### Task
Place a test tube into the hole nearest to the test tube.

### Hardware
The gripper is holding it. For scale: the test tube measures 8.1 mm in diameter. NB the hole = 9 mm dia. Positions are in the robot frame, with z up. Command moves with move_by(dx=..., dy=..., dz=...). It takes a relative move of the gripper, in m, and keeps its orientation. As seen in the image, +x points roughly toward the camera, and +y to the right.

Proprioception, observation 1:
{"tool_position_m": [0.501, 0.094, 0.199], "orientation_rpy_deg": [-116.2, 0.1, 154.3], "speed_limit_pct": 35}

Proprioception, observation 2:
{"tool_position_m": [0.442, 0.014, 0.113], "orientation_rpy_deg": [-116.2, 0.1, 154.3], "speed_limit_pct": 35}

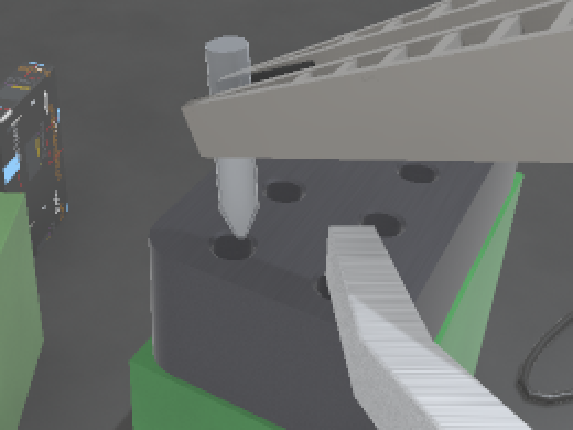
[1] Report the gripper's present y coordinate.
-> 0.014 m
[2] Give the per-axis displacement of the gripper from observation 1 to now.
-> [-0.059, -0.080, -0.086]
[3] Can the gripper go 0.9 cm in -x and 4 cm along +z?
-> move_by(dx=-0.009, dy=0.000, dz=0.040)
